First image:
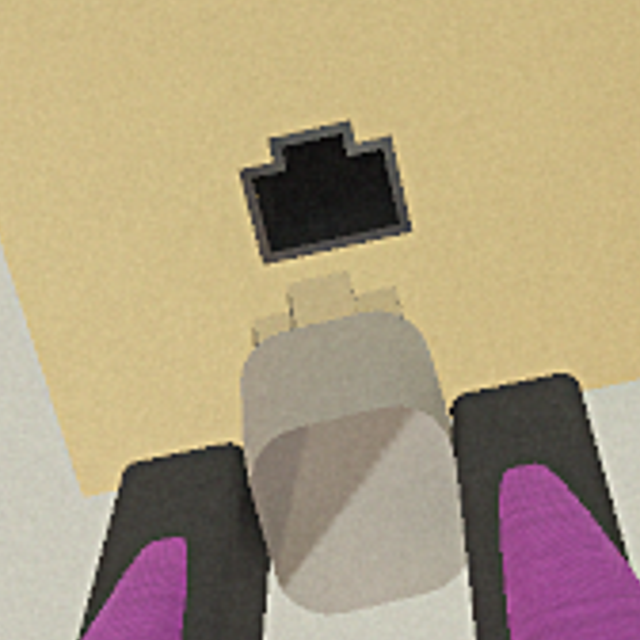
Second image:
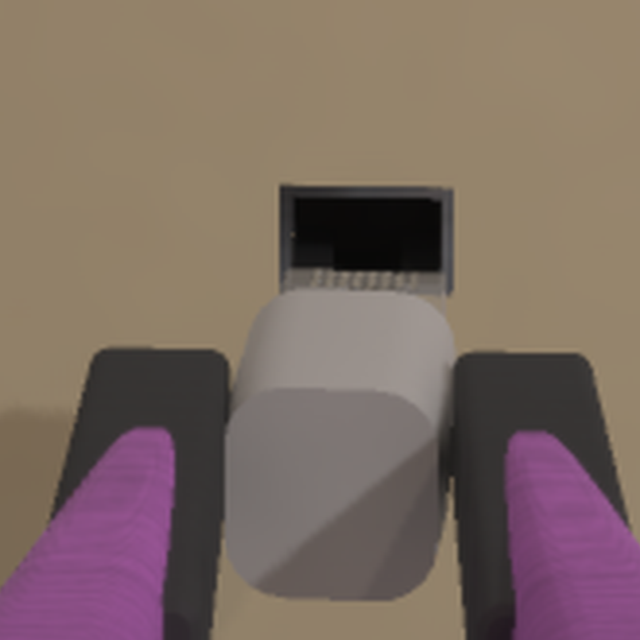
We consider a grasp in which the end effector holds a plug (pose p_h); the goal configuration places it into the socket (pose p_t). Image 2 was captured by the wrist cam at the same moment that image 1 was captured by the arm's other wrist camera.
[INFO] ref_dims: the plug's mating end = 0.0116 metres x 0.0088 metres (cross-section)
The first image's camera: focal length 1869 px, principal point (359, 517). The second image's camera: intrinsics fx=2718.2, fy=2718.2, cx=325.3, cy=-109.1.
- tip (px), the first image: (333, 340)
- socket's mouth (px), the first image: (326, 201)
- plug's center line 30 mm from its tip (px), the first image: (359, 497)
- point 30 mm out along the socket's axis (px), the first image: (324, 312)
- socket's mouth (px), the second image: (366, 240)
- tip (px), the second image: (366, 313)
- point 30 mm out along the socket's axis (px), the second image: (364, 373)
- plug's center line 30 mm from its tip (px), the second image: (333, 479)
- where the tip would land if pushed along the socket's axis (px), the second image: (368, 200)
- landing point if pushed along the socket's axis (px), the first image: (333, 236)
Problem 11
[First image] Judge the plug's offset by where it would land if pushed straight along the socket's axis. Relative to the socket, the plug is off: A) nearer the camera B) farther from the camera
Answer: B
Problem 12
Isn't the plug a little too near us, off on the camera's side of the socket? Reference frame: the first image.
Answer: No
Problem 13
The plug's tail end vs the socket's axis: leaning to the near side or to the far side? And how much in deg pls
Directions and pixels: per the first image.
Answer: near side, 0.7°
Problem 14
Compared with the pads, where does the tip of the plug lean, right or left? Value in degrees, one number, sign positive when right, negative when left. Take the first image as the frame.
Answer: -4.2
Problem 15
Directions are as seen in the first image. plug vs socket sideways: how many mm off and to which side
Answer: 0.7 mm, right
